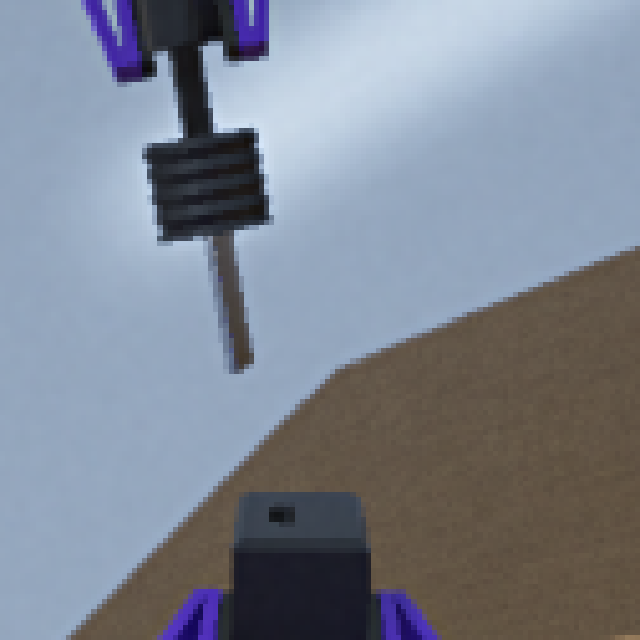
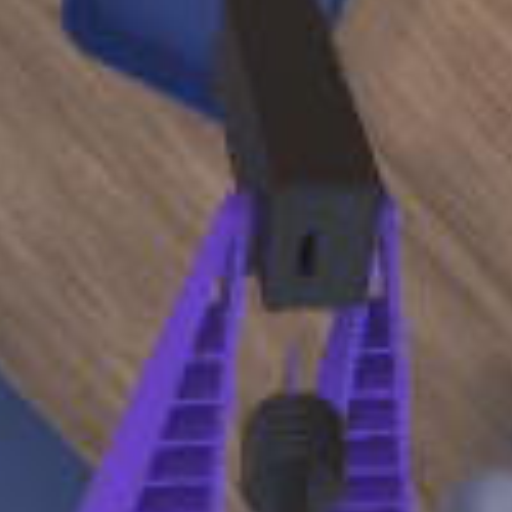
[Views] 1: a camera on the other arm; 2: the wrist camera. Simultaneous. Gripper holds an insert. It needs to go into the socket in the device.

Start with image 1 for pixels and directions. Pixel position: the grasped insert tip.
(240, 368)

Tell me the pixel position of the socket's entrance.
(281, 513)

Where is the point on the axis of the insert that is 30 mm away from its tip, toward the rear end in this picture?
(193, 101)

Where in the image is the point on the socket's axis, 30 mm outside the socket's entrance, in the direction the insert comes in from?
(283, 251)

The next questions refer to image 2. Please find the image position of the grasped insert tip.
(294, 348)

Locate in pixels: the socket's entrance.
(308, 256)

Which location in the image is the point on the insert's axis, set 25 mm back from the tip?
(292, 486)

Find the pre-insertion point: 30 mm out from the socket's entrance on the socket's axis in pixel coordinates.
(347, 402)

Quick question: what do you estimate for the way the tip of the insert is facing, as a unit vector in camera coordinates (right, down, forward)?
[0.00, -0.77, 0.64]

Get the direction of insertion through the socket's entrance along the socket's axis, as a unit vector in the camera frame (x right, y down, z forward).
[-0.17, -0.76, 0.62]

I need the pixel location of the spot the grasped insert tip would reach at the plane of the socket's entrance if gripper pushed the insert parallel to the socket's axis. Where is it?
(274, 268)

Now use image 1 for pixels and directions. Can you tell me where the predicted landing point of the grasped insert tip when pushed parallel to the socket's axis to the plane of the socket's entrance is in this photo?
(240, 518)

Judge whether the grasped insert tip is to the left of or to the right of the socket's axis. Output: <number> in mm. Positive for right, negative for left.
-4.7

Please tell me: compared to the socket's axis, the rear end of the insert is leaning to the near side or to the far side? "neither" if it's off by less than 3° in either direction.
neither

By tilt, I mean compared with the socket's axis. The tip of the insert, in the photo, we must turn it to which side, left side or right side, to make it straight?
left

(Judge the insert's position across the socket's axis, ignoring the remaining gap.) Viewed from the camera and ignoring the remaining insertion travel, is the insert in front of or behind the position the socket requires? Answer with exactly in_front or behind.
in_front

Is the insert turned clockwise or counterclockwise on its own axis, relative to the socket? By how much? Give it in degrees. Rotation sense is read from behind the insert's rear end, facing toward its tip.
Can't tell exactly from this view: probably between 24° clockwise and 6° counterclockwise. A closer look or another angle would help.
